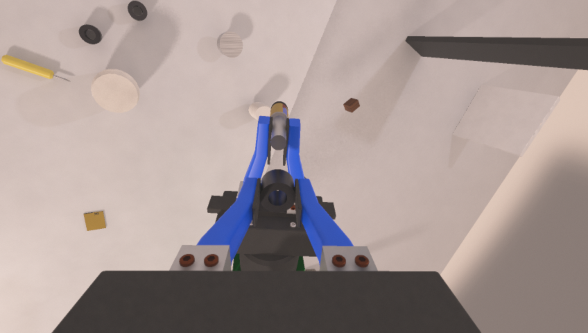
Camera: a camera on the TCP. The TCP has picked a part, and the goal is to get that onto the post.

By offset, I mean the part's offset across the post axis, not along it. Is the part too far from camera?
Yes

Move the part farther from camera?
No

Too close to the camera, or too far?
Too far.
